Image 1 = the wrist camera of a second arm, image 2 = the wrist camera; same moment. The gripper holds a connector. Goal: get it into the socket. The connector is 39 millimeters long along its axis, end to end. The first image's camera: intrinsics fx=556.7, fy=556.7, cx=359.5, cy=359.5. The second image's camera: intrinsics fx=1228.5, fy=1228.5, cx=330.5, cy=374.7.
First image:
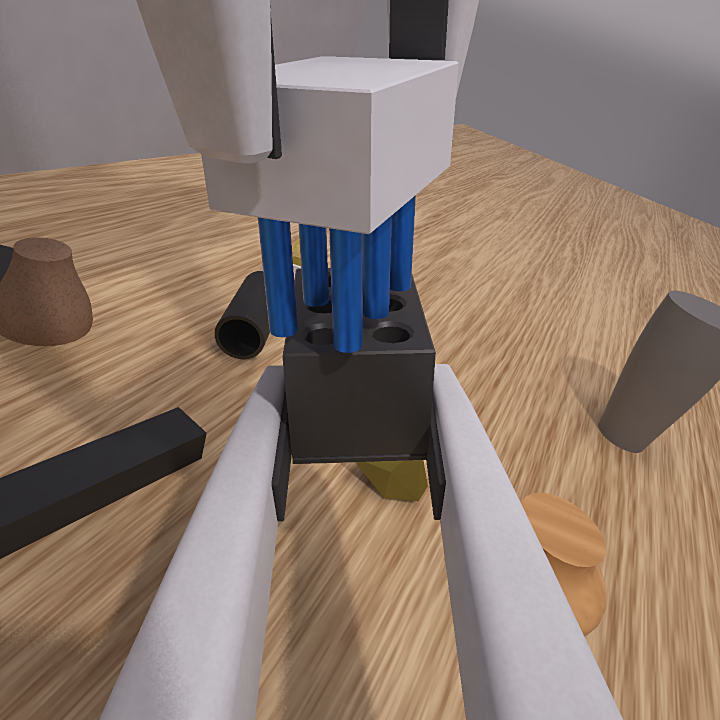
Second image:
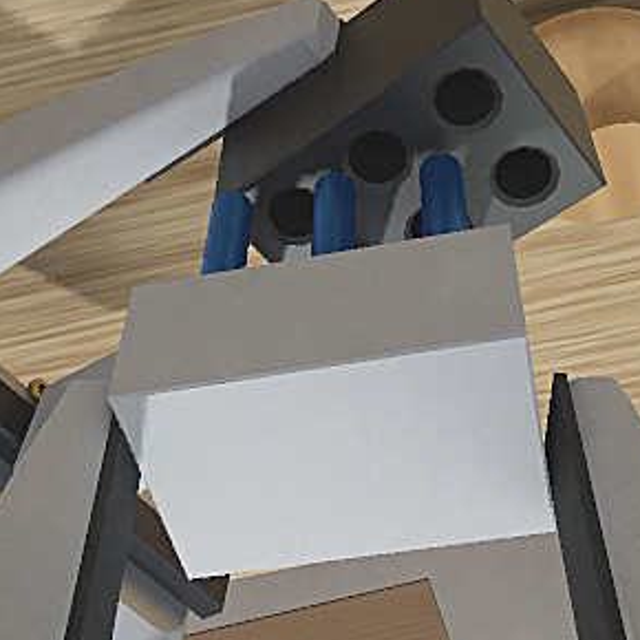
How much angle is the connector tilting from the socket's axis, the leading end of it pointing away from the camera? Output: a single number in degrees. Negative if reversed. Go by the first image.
1
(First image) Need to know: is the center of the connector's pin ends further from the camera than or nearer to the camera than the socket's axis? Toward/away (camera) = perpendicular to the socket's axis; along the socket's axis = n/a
nearer
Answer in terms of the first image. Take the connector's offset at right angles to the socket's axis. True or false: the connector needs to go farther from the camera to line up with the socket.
True
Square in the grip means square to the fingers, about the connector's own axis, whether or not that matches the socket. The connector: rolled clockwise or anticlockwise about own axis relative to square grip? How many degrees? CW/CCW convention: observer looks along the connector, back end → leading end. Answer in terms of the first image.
anticlockwise, 12°
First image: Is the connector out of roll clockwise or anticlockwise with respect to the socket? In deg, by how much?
clockwise, 26°
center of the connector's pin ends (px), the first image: [345, 306]
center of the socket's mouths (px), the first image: [355, 303]
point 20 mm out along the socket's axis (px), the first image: [354, 202]
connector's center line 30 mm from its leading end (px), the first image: [342, 132]
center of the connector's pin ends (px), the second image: [346, 233]
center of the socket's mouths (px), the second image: [408, 197]
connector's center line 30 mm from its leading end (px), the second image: [342, 406]
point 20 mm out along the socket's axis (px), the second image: [417, 297]
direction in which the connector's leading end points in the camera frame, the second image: [0.02, -0.65, 0.76]
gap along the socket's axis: 3.1 mm
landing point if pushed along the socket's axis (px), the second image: [346, 219]
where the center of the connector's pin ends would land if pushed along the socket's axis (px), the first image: [345, 321]
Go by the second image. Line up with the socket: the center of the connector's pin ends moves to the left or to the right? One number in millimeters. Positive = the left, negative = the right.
-7.5
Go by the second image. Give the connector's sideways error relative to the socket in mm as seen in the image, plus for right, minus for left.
-7.5 mm
